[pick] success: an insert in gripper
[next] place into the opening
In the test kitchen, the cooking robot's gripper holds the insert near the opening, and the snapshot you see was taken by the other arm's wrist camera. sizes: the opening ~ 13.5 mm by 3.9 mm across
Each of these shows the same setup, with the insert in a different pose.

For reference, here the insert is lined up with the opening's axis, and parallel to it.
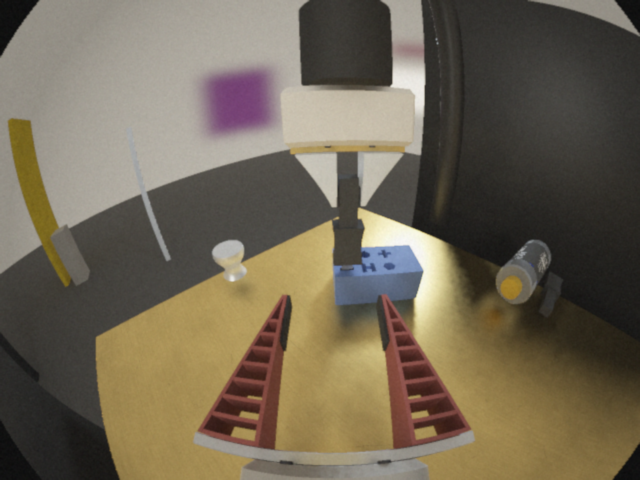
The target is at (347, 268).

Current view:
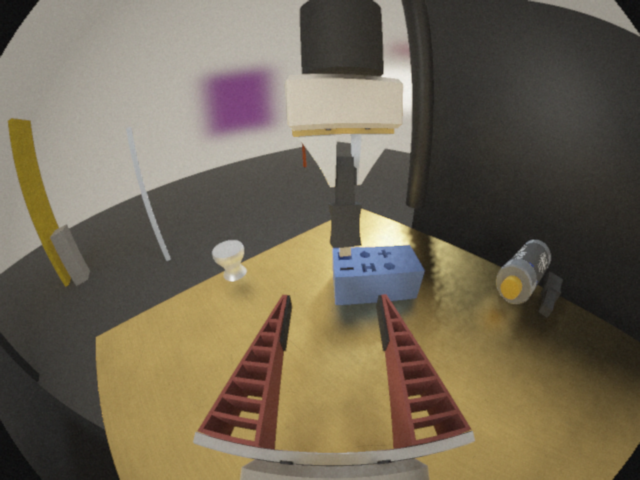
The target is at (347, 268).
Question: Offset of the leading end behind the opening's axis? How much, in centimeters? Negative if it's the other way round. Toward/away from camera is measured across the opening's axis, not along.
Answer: 0.36
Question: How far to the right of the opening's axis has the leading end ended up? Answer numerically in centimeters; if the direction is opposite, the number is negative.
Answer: -0.19
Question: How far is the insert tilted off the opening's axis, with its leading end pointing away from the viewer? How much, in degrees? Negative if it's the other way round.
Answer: -15.0
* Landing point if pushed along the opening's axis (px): (345, 266)
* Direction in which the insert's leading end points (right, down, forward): [0.03, 0.96, 0.29]
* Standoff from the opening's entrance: 1.46 cm

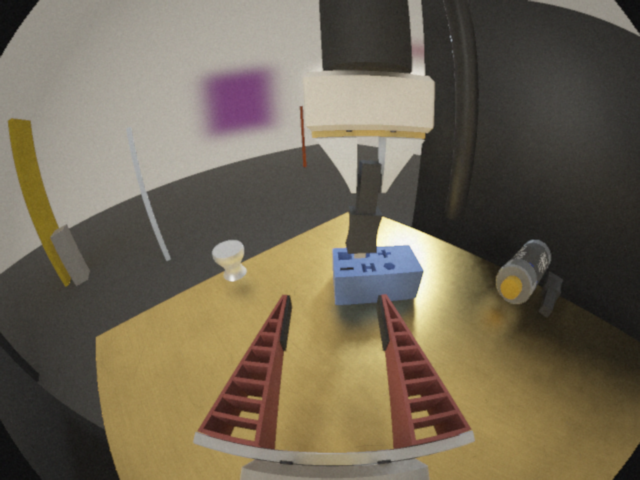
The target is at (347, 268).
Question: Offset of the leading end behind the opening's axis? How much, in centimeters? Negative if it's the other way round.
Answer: 0.41
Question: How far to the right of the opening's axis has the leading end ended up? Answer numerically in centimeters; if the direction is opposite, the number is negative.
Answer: 1.25
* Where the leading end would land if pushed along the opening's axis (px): (358, 266)
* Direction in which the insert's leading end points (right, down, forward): [-0.03, 0.85, 0.53]
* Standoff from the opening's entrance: 1.22 cm

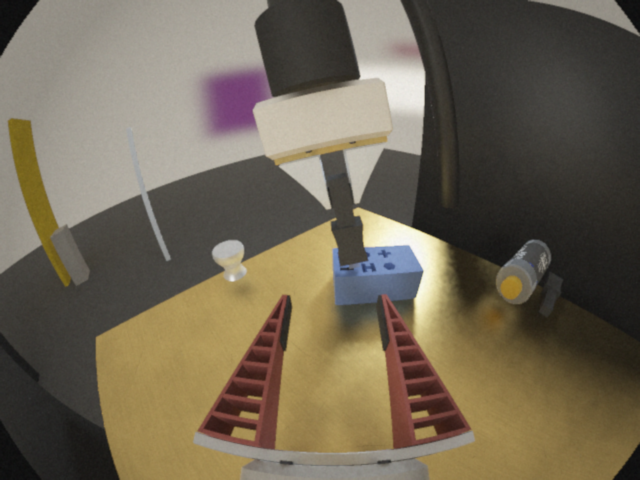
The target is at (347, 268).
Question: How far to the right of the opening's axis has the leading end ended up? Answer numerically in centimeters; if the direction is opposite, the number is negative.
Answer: 0.81
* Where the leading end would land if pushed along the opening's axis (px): (354, 268)
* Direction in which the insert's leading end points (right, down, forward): [0.21, 0.84, 0.51]
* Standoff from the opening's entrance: 0.17 cm

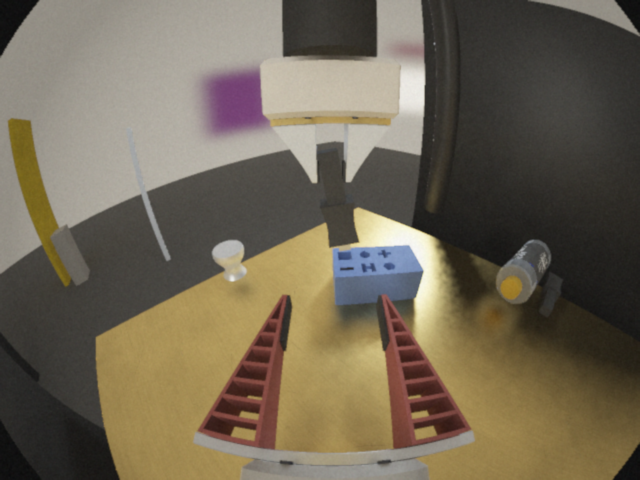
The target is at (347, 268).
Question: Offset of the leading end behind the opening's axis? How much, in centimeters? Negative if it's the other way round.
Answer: 0.05
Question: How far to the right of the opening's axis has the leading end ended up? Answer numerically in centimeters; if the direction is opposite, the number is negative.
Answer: -0.23
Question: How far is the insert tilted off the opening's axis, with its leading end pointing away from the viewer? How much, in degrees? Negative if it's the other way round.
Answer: 1.4
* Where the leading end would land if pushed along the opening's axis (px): (344, 268)
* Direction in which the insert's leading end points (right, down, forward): [0.18, 0.83, 0.53]
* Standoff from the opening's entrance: 2.39 cm

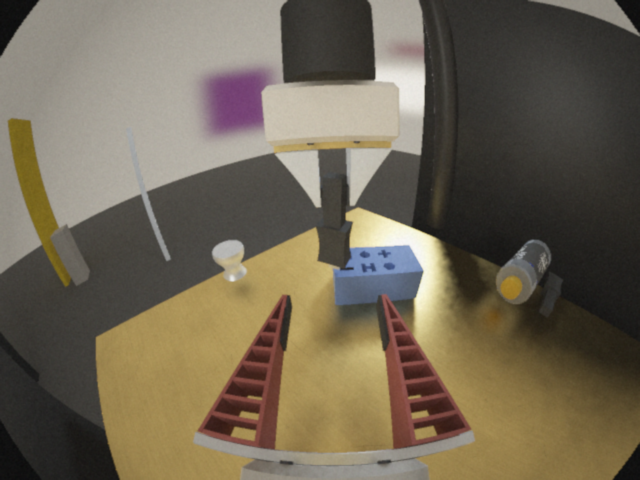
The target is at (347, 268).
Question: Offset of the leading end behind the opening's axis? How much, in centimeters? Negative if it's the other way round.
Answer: -0.22
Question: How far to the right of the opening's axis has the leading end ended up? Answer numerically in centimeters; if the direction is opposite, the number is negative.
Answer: -1.33
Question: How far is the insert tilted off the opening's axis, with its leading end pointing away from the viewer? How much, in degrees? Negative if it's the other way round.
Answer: 3.1
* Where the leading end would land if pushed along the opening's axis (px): (334, 270)
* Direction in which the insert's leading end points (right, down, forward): [0.01, 0.82, 0.57]
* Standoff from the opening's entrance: 0.31 cm

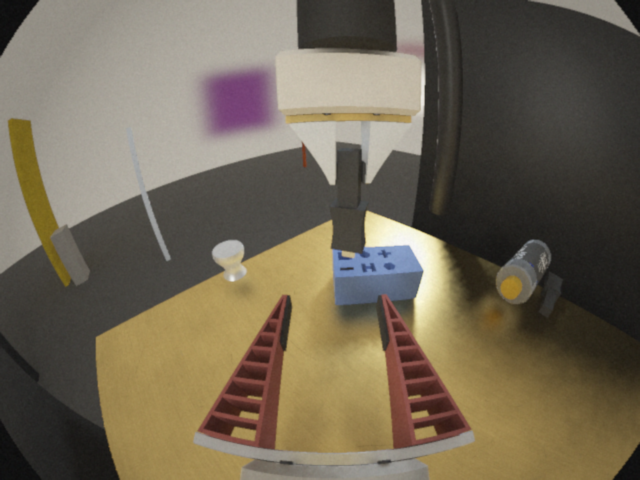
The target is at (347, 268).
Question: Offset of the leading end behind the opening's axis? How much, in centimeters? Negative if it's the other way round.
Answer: -1.25
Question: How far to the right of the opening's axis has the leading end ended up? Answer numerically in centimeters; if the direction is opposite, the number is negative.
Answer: 0.11
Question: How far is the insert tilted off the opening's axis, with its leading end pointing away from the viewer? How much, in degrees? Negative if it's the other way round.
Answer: 0.0
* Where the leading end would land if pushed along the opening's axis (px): (347, 276)
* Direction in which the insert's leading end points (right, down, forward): [0.03, 0.85, 0.53]
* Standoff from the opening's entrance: 2.54 cm

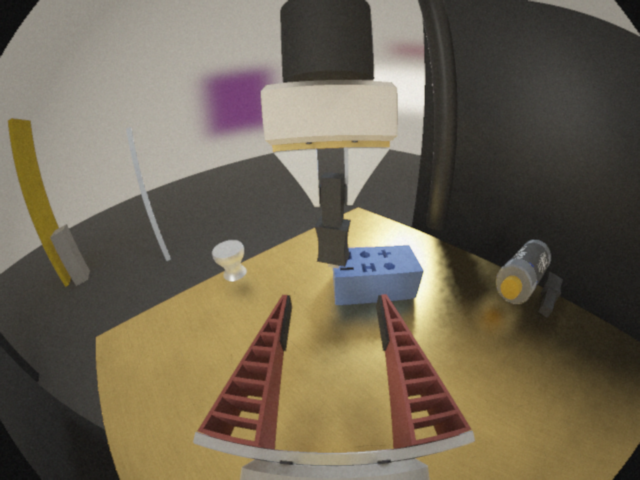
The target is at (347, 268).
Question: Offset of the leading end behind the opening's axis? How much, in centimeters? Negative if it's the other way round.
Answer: -0.13
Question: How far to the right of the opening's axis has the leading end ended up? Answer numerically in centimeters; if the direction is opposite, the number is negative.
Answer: -1.41
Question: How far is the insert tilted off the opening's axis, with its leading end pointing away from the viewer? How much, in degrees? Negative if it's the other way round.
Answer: 3.6
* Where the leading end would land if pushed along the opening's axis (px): (333, 269)
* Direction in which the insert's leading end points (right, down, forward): [0.02, 0.82, 0.58]
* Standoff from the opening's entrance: 0.34 cm
